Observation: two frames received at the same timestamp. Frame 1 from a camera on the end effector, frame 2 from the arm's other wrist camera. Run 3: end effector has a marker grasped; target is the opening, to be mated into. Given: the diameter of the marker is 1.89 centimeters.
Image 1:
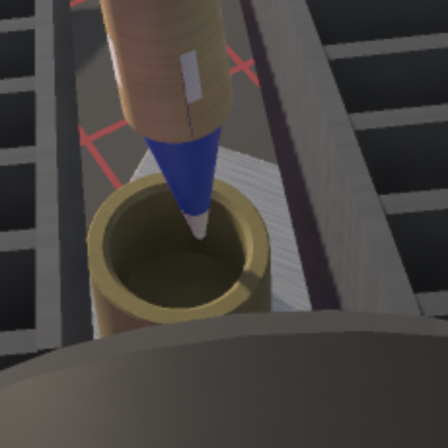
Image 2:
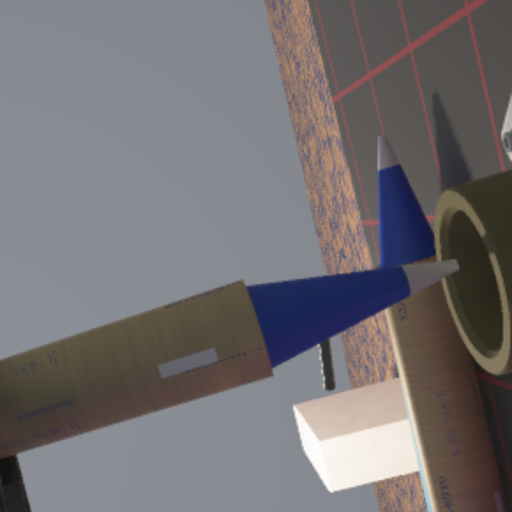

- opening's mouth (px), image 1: (177, 242)
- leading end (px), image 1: (200, 234)
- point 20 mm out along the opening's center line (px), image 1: (170, 171)
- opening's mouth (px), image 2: (469, 282)
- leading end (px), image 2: (456, 264)
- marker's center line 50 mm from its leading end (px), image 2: (177, 353)
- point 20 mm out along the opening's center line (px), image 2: (353, 315)
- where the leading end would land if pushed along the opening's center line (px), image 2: (468, 261)
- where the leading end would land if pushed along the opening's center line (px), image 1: (200, 241)
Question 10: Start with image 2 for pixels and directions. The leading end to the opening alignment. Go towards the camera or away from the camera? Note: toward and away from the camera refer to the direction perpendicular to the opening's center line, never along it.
away
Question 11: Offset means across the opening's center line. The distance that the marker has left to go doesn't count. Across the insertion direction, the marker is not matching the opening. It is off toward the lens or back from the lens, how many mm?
Toward the lens, 2.4 mm.
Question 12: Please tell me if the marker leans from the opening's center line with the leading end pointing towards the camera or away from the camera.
towards
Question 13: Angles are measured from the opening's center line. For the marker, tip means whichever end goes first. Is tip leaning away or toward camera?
toward
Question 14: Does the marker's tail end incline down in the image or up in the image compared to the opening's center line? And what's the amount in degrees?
down, 2°
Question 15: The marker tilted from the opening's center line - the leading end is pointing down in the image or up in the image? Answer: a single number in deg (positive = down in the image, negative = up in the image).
-2
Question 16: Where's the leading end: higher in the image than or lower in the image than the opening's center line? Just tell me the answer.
higher
